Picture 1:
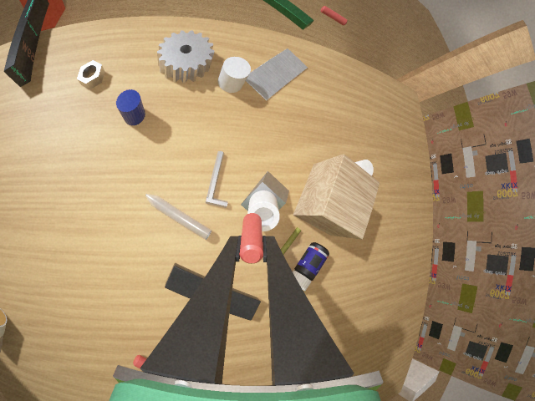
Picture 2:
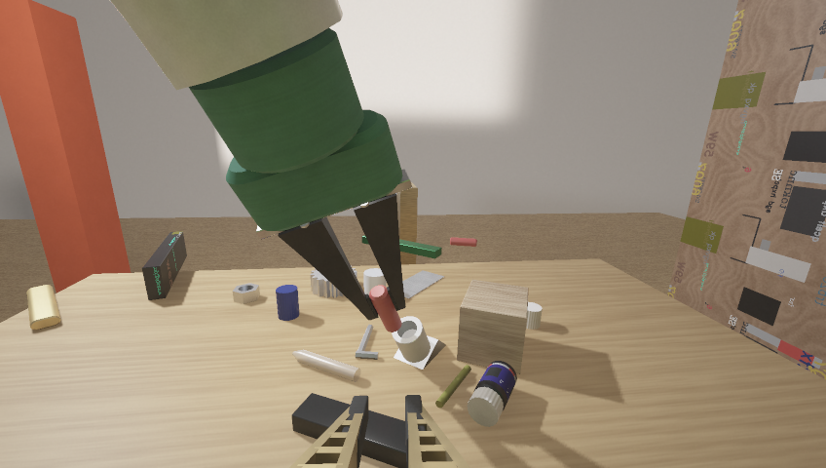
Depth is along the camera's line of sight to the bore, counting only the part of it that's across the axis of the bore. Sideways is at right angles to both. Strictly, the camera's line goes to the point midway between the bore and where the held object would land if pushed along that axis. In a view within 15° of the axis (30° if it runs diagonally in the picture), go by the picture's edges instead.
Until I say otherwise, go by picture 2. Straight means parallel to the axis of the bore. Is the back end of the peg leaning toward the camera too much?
Yes
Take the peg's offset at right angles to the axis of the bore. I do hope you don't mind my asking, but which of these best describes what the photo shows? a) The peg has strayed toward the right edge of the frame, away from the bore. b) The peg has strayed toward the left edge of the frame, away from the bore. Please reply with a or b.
b
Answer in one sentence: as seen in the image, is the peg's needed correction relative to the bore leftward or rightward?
Its needed correction is rightward.
